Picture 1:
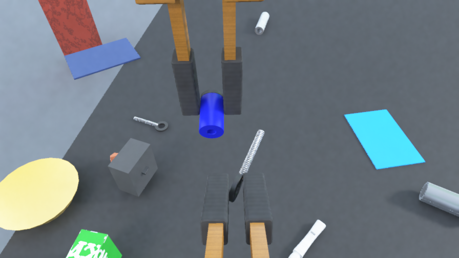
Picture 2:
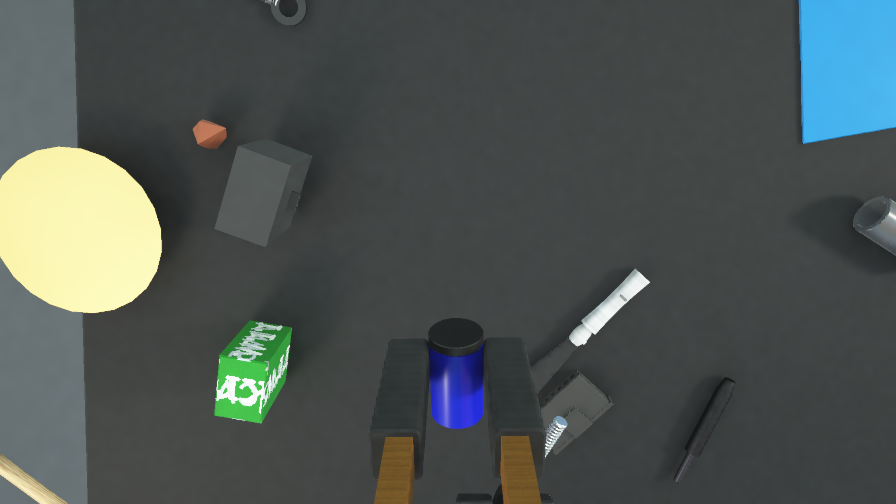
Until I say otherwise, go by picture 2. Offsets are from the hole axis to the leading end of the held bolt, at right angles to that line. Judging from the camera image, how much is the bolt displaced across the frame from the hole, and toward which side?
27.8 mm toward the right
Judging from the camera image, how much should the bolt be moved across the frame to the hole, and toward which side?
27.8 mm toward the left
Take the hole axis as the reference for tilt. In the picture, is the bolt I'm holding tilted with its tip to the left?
No
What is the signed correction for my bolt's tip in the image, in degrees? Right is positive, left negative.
-24°
